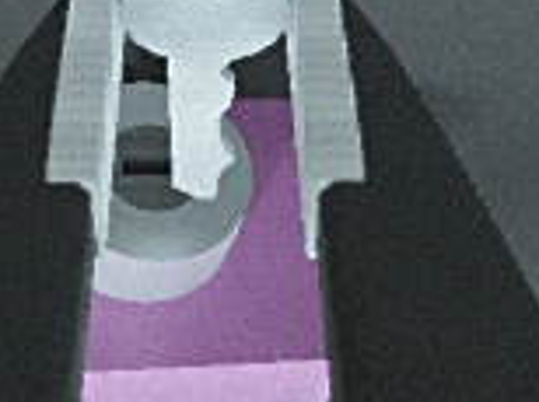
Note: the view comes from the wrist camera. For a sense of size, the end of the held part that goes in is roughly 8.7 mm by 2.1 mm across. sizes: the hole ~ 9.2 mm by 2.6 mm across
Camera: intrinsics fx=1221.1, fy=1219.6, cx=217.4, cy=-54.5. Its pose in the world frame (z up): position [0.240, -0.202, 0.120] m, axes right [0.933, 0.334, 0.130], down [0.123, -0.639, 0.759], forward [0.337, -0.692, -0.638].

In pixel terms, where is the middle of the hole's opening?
(153, 167)

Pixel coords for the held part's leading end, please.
(205, 190)

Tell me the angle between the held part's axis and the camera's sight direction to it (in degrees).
29.4°

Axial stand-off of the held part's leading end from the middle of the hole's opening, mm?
9 mm

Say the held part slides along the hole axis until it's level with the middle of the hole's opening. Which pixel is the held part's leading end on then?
(194, 219)

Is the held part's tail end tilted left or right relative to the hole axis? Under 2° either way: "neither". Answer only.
Left

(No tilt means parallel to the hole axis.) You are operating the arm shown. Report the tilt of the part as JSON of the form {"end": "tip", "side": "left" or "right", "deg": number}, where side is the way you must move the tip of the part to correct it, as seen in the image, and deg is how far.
{"end": "tip", "side": "left", "deg": 10.3}

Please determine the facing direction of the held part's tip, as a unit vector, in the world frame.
[0.33, -0.94, 0.01]

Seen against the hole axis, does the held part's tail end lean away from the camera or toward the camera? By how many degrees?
Toward, 3.7°

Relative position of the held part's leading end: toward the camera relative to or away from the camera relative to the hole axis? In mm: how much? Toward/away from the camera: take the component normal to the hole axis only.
Toward, 6 mm

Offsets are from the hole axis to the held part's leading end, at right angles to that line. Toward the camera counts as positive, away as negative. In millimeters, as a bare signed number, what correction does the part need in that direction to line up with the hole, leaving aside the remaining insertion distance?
-6

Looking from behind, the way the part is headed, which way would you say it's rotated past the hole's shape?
Clockwise.

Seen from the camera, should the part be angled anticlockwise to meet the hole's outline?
Yes

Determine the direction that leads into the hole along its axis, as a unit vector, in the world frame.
[0.15, -0.99, 0.00]
